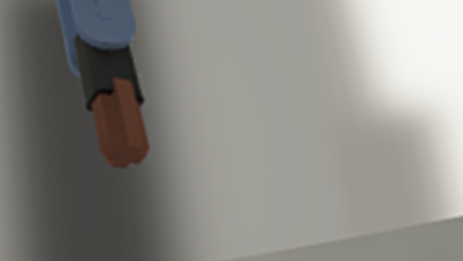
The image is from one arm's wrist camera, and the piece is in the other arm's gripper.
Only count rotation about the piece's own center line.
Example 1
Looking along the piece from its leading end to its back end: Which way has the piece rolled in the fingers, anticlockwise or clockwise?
clockwise
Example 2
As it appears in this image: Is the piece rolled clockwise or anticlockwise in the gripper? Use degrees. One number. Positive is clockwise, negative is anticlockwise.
16
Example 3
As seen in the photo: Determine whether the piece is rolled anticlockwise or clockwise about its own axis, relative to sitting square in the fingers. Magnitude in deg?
16° clockwise
